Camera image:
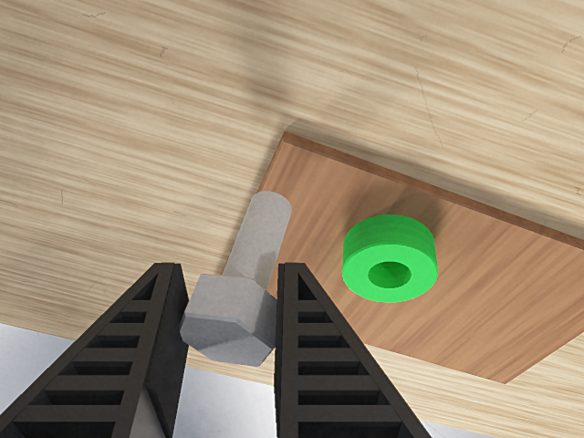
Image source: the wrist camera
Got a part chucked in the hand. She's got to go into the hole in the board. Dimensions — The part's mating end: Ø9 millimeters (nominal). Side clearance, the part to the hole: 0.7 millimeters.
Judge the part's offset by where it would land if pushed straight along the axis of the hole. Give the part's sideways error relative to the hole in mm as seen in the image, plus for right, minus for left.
-27.7 mm
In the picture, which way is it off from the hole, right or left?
left
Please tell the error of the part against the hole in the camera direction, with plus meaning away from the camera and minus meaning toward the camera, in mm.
-22.1 mm
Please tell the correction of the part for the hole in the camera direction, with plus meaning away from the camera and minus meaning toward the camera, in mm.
+22.1 mm
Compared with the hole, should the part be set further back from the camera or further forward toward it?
Further back
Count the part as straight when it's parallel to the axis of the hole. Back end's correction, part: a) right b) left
a
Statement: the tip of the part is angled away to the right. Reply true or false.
true
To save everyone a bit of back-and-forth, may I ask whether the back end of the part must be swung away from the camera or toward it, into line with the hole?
Toward
